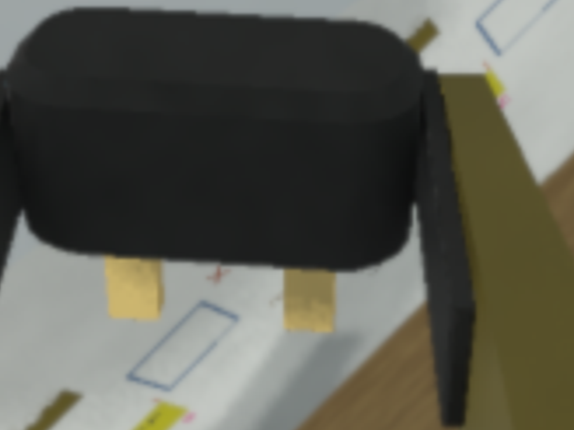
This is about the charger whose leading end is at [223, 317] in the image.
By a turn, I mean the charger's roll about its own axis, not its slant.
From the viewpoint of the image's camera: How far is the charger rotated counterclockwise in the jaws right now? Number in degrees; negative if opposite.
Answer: -4.9
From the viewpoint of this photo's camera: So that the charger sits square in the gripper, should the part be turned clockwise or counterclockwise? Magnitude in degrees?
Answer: counterclockwise, 4.9°
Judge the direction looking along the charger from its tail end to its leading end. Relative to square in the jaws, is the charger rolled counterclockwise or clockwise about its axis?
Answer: clockwise
